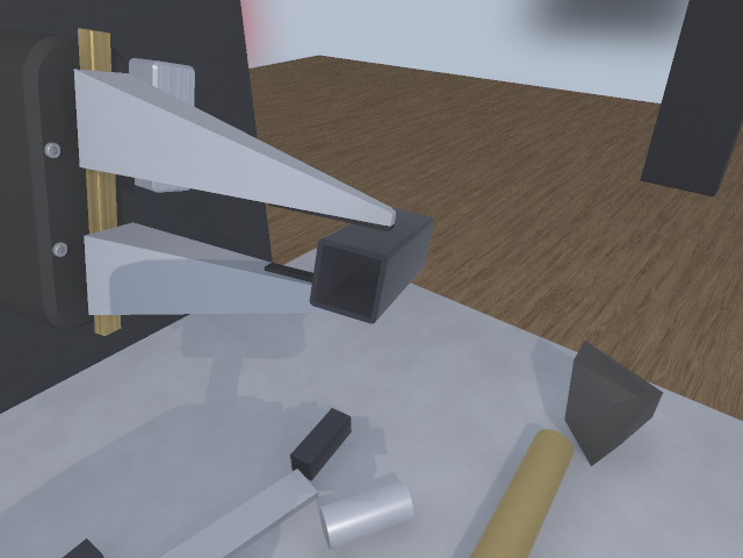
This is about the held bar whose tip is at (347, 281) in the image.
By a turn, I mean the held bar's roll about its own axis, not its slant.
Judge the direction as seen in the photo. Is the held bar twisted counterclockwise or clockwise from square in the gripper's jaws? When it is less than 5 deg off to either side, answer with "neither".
neither

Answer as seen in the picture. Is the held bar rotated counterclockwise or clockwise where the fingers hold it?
clockwise
